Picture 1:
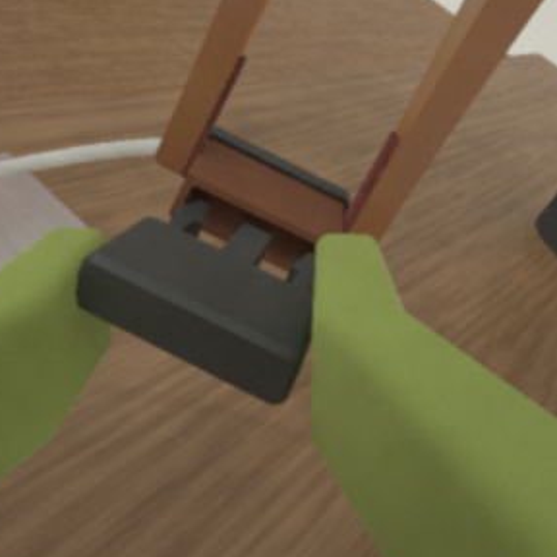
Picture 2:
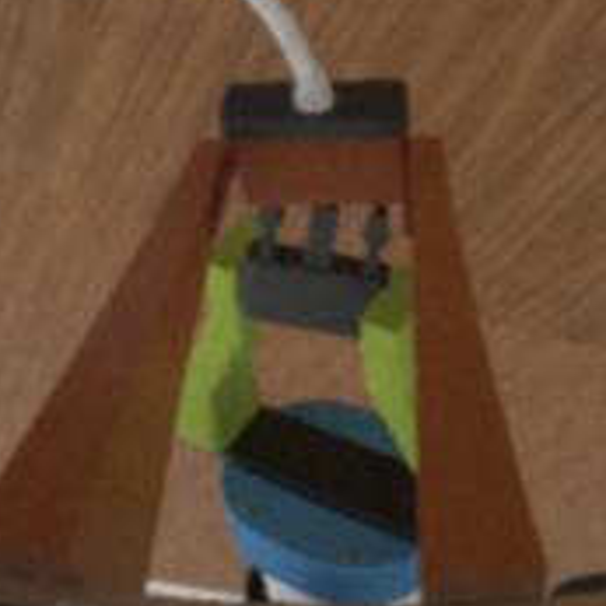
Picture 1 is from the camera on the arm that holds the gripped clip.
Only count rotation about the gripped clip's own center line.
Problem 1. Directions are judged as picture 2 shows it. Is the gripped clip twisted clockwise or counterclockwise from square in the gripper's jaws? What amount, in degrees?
counterclockwise, 22°
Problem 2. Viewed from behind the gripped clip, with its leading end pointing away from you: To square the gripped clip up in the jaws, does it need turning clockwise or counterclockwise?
counterclockwise
